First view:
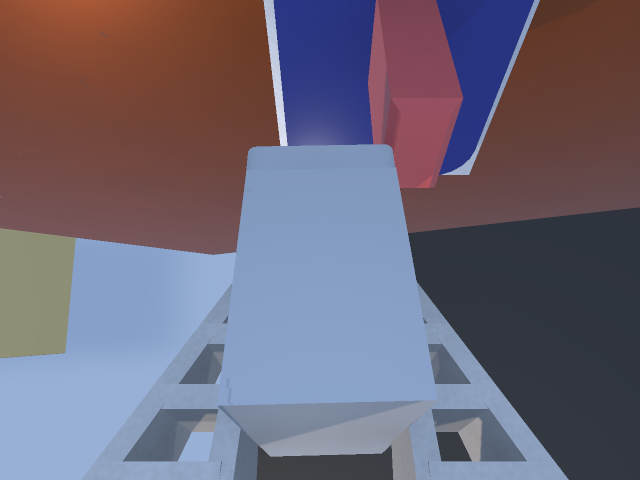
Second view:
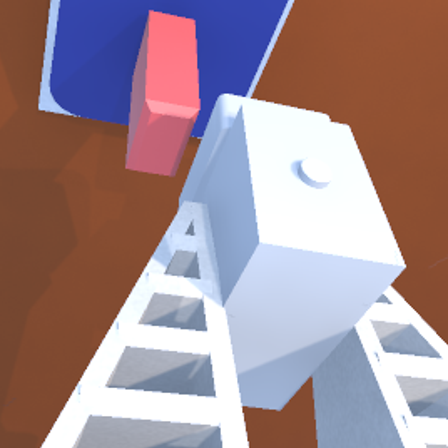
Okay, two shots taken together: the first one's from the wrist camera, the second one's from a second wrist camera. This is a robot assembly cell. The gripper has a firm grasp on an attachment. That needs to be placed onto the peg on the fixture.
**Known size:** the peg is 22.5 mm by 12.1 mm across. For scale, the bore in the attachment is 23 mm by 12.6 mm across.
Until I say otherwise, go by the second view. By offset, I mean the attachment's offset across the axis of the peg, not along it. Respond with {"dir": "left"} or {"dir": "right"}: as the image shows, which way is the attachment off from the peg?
{"dir": "right"}
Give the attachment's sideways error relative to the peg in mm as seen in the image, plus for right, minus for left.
+19 mm
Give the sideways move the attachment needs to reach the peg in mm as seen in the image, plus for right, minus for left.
-19 mm
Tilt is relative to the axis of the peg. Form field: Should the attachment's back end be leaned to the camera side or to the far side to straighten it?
The back end should be leaned 2° to the far side.
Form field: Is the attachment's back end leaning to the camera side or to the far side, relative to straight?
The back end leans 2° to the camera side.
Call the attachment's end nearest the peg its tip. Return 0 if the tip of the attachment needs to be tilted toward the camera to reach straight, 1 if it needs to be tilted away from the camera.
0
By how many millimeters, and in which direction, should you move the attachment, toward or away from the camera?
1 mm away from the camera
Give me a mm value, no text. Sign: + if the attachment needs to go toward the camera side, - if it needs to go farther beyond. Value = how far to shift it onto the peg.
-1
